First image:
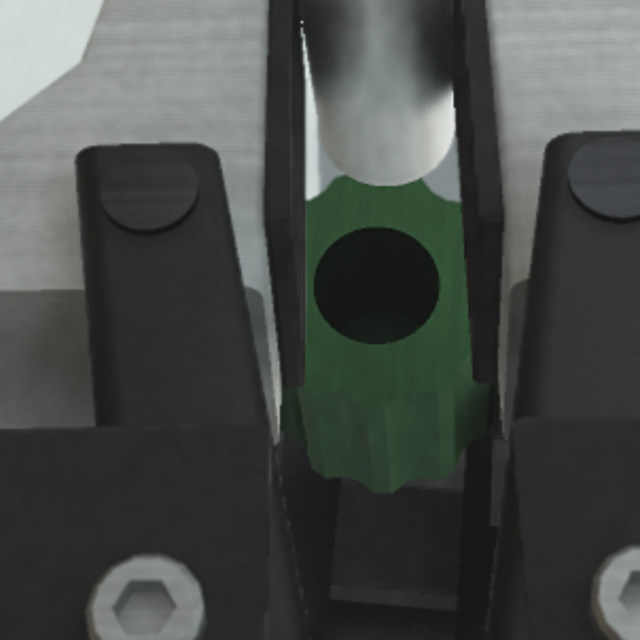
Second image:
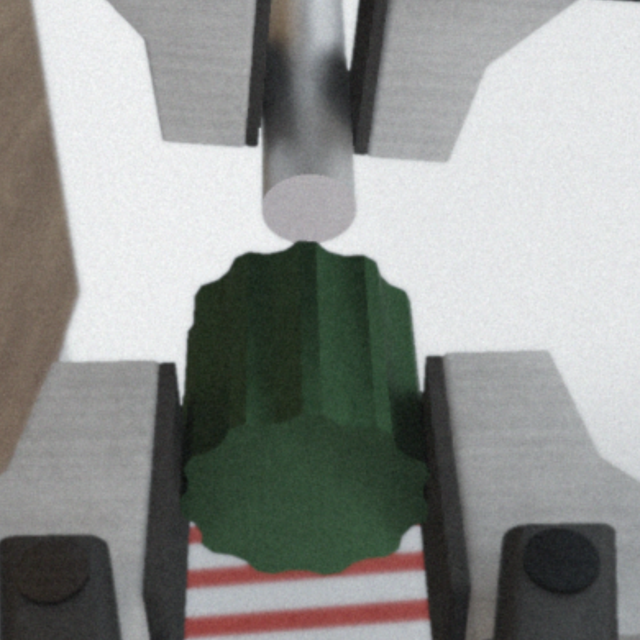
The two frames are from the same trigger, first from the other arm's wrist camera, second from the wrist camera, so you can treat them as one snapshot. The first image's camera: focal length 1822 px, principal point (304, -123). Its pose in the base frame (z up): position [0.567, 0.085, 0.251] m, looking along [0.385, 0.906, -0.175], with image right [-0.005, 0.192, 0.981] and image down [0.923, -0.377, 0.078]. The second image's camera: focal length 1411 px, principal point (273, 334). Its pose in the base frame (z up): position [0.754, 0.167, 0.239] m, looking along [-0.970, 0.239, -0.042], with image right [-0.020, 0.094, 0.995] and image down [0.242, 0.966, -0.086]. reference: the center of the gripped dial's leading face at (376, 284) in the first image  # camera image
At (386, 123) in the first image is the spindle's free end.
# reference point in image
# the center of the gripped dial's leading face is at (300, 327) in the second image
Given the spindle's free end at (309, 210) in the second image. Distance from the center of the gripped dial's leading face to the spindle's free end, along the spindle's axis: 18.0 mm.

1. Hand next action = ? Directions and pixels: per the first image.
Tilt the gripped dial's tail end 4° to the far side, pivoting on its leading end. Shift the gripped dial 2 mm right and 4 mm to the far side. Then push it straight on.
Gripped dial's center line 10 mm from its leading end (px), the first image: (381, 340)
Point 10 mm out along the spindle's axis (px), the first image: (391, 185)
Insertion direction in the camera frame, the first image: [-0.07, -0.54, -0.84]
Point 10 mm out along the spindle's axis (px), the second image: (311, 291)
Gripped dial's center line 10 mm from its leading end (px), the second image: (302, 420)
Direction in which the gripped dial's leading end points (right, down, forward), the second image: [0.00, -0.70, 0.71]
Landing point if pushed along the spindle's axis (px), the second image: (296, 175)
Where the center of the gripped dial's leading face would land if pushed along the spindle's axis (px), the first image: (364, 183)
